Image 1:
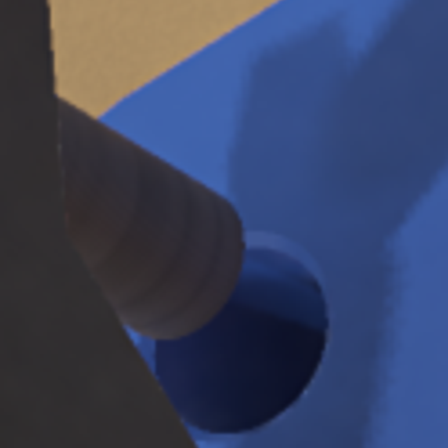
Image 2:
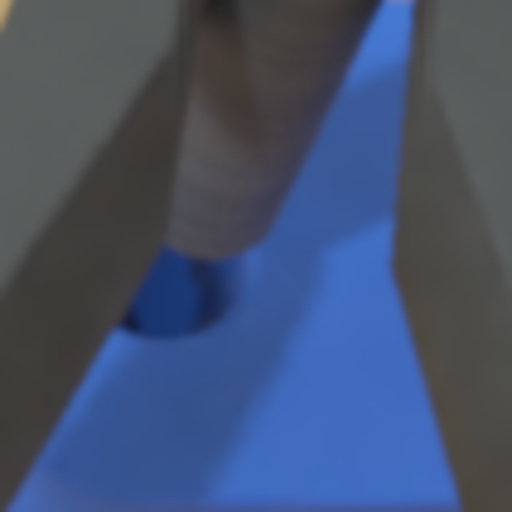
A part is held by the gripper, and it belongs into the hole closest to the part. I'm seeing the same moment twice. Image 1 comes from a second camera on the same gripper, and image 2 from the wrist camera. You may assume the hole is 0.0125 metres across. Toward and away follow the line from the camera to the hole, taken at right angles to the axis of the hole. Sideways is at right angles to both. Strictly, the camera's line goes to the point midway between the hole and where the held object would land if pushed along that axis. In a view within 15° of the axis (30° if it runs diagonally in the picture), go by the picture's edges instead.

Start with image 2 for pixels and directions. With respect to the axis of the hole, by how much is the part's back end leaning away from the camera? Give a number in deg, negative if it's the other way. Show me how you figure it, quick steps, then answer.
Tip at (205,198)
20 mm back along its center line: (261,62)
If it were straight, that would be at (287,65)
The difference has a component of 10.6 px toward the camera
At about 14.54 px/mm, that's 10.6 / 14.54 = 0.7 mm
Its back end leans asin(0.7 / 20) = 2° that way, so its tip points away from the camera
So: -2

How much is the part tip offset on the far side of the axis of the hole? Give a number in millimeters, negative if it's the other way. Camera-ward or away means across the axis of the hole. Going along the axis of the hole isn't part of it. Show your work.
Image 2: tip at (205,198), hole at (161,250)
Image 1: tip at (189,269), hole at (232,334)
Let g be the gap along the axis, d the offset away from image 2's camera, and s the offset to the right in image 2
s ≈ 0.7 mm
In image 2 it looks 4.4 mm out along the axis: 0.43 g + 0.9 d - 0.01 s = 4.4
In image 1 it looks 4.3 mm out along the axis: 0.62 g + 0.36 d - 0.7 s = 4.3
Solving: g = 6.8 mm, d = 1.7 mm
So: 1.7

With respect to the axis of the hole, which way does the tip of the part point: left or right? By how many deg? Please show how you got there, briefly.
Tip at (205,198)
20 mm back along its center line: (261,62)
If it were straight, that would be at (287,65)
The difference has a component of 23.9 px left
At about 17.03 px/mm, that's 23.9 / 17.03 = 1.4 mm
Its back end leans asin(1.4 / 20) = 4° that way, so its tip points right
So: 4° right

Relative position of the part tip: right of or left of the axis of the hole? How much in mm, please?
0.7 mm right
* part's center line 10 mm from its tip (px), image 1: (86,211)
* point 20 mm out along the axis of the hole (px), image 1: (49,210)
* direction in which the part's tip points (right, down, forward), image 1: [0.71, 0.40, 0.59]
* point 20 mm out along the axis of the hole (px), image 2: (234,128)
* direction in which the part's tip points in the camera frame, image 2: [-0.21, 0.50, 0.84]
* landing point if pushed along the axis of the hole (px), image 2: (181,237)
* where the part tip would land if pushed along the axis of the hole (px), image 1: (247,310)
